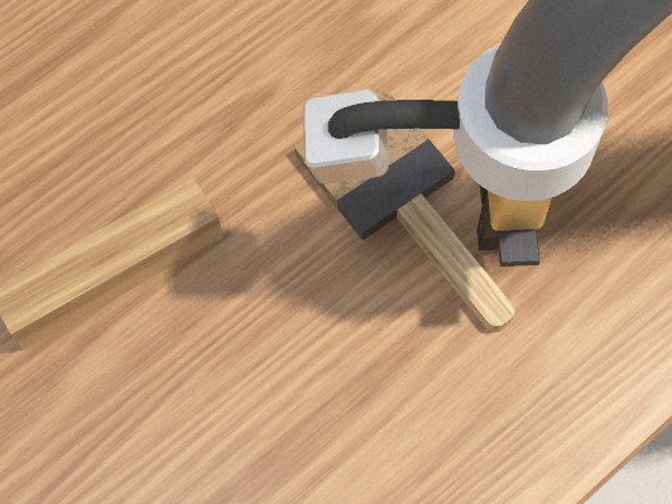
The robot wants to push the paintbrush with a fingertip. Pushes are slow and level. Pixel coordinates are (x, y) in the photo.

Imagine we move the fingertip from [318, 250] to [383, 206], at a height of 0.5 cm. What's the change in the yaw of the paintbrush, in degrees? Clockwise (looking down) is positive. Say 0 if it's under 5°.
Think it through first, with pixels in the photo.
In the photo, it goes mostly right.
The center of mass is at [399, 193].
The push's line passes through the center of mass.
Pushing right, through the center of mass, slides it with almost no turn.
Answer: 0
